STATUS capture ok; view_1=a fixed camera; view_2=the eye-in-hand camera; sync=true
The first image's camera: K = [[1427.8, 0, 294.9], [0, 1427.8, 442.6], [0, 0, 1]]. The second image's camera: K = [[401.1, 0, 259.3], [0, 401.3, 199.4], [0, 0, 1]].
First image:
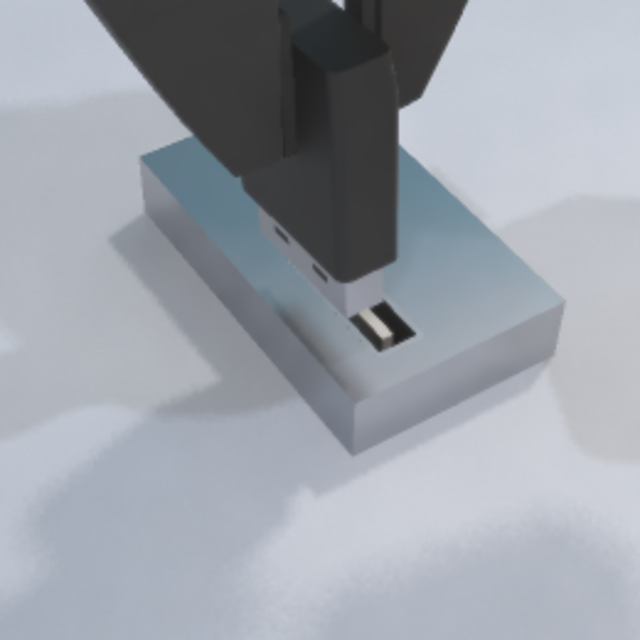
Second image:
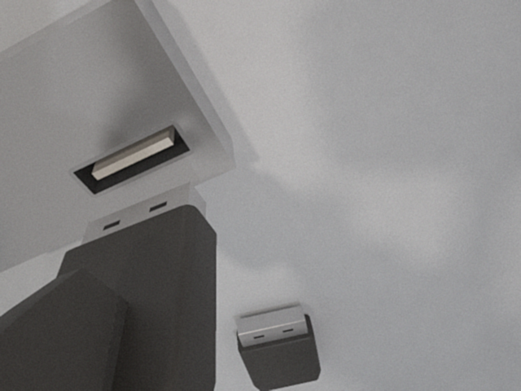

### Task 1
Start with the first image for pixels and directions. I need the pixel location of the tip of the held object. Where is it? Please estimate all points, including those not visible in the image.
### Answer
(319, 266)
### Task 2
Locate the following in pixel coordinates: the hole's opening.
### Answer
(353, 295)
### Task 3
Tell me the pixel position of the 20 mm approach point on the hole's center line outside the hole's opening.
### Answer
(358, 198)
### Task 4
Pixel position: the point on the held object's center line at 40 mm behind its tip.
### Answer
(308, 32)
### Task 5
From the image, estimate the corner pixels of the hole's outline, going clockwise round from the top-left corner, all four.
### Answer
(292, 258), (329, 242), (417, 335), (379, 353)
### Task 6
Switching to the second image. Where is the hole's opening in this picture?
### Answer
(131, 161)
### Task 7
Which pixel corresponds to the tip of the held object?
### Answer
(146, 212)
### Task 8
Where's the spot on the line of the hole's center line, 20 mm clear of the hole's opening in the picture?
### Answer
(117, 224)
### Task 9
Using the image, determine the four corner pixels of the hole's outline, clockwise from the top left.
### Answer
(72, 172), (173, 124), (190, 150), (94, 194)
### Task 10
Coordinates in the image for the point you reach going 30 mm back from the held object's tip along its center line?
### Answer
(120, 351)
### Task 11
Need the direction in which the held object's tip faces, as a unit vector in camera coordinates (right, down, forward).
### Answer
[-0.08, -0.67, 0.74]
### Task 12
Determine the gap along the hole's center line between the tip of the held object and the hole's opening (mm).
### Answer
10 mm
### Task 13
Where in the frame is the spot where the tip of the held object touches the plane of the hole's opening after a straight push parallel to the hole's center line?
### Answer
(151, 182)
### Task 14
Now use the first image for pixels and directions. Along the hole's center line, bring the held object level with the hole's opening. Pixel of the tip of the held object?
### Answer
(318, 313)
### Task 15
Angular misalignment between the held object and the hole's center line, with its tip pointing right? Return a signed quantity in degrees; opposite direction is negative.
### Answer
3
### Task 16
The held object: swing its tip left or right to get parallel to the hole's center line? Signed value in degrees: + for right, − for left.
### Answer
-3
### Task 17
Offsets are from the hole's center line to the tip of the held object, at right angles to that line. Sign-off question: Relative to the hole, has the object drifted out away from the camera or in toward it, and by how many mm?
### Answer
In toward the camera, 4 mm
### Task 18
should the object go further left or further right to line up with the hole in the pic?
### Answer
further right
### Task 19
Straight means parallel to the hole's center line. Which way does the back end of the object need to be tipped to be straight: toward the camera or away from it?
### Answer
The back end needs to be tipped toward the camera.
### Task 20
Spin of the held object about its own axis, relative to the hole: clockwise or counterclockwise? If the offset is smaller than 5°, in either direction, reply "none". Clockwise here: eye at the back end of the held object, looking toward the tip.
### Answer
none
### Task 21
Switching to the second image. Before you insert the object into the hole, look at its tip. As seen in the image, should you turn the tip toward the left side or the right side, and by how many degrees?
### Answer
The left side, 2 degrees
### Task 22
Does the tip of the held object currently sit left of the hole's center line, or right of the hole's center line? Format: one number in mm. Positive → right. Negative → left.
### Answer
5
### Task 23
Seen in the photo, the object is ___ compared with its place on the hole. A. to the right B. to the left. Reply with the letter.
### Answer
A
